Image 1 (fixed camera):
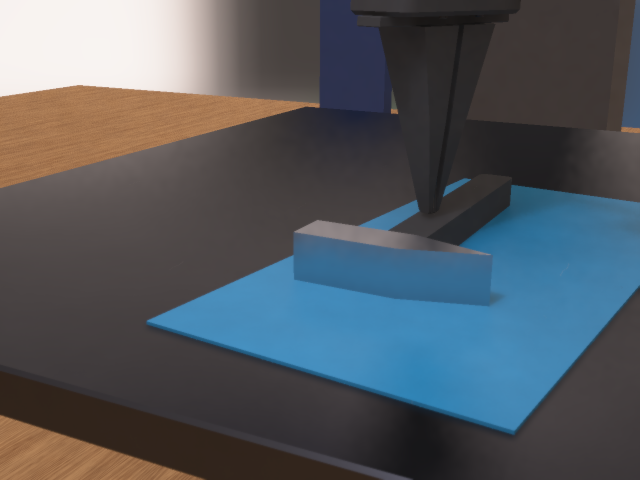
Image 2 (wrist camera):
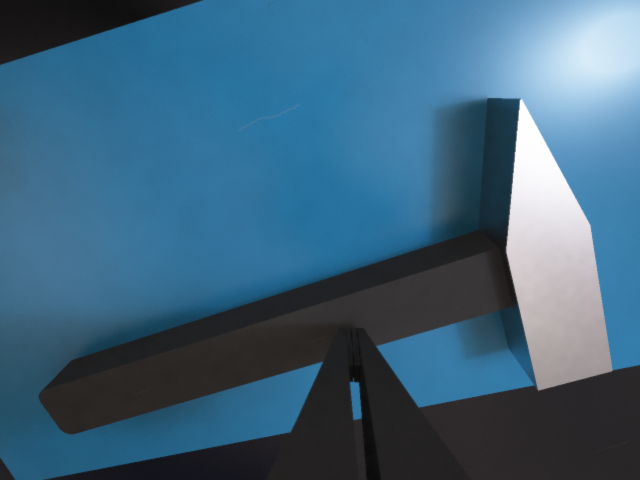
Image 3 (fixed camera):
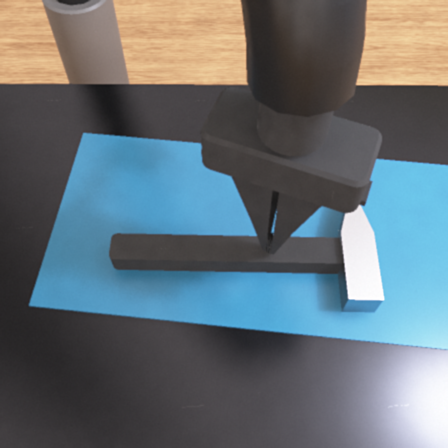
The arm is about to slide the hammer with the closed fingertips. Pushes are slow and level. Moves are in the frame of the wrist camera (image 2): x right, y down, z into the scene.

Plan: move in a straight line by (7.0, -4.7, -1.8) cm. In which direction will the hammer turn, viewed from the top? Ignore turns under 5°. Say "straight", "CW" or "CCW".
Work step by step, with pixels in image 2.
The push goes from (350, 335) to (545, 218).
In image 2, it goes mostly right.
The center of mass is at (505, 275). Projected to the push's height, it's at (516, 288).
The push's line passes above the center of mass.
Pushing right, above the center of mass, turns it clockwise.
Answer: CW

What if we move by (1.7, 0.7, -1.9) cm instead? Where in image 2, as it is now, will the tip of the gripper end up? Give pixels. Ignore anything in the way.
(399, 366)

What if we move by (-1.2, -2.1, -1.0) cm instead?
(322, 288)

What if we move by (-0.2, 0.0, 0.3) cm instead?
(345, 333)

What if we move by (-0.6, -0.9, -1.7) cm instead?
(336, 322)

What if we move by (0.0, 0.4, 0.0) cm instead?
(350, 345)

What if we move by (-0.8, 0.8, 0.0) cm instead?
(331, 354)
